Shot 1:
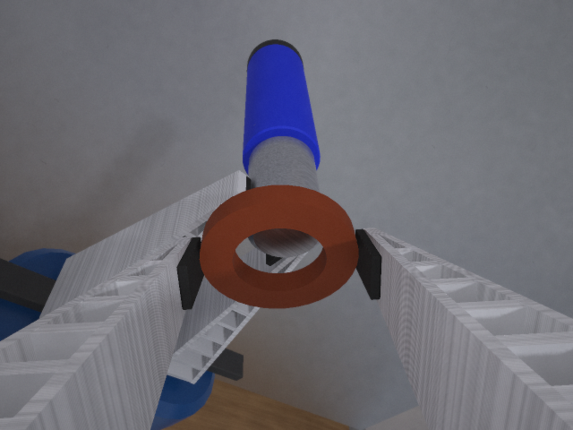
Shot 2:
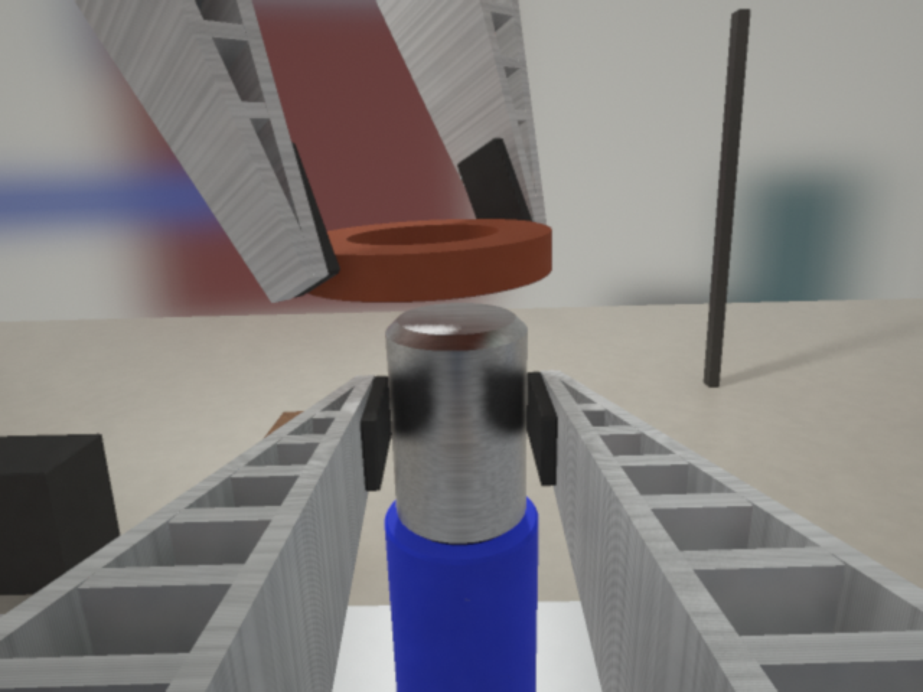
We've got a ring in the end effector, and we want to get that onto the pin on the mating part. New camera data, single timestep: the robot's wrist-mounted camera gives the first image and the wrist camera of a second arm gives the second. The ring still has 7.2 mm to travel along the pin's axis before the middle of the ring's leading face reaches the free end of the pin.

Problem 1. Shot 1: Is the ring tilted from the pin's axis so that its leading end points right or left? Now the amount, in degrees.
Right, 0.5°
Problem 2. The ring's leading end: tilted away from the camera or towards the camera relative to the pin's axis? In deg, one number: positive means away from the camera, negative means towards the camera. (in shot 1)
+1.7
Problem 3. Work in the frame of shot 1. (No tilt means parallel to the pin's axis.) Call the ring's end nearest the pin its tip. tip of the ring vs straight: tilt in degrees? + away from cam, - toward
+1.7°
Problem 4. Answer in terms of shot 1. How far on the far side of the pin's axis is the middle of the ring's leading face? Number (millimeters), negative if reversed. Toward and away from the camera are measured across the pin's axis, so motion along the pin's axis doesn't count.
-4.4
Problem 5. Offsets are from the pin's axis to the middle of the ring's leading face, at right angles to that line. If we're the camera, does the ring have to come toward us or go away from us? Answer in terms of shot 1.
away from us
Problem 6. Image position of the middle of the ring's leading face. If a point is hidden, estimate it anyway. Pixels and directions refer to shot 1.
(279,244)
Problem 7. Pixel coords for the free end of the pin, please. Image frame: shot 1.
(286,235)
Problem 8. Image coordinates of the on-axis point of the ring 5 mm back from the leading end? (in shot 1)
(279,257)
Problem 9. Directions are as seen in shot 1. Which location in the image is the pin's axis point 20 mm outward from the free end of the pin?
(290,291)
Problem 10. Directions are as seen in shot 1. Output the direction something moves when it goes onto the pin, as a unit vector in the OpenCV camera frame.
[-0.05, -0.69, 0.72]
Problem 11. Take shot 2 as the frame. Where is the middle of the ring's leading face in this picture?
(425,273)
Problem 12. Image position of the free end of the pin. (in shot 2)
(456,317)
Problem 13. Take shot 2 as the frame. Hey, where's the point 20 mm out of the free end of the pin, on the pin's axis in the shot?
(452,194)
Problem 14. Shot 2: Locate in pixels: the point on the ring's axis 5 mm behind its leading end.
(423,243)
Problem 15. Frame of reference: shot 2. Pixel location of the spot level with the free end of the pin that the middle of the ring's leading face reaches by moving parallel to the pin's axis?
(427,315)
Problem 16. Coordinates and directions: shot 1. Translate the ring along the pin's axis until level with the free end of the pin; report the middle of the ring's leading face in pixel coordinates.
(278,225)
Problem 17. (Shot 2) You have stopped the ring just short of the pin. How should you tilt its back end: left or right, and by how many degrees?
Right, 1.5°
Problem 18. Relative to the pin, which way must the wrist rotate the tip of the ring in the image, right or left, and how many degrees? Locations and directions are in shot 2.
Left, 1.5 degrees
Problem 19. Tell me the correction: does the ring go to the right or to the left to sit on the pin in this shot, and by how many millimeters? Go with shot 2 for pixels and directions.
To the right, 4.8 millimeters
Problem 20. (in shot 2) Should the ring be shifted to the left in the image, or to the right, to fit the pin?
It should be shifted to the right.
